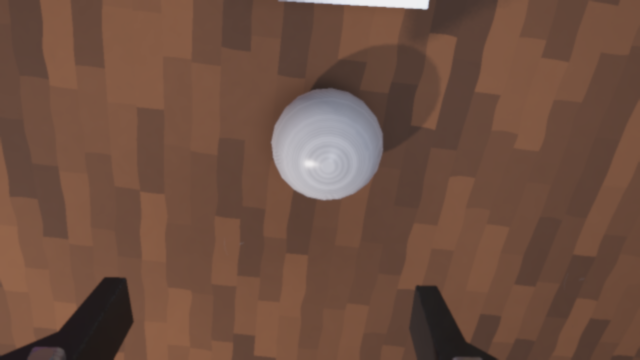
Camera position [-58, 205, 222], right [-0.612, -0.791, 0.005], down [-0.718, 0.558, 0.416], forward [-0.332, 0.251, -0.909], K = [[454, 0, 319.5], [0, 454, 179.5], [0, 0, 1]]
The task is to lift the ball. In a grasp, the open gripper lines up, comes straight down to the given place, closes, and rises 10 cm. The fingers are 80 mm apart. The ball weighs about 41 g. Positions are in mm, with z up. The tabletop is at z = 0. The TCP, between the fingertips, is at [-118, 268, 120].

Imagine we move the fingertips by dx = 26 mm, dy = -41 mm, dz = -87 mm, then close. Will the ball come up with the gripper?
No
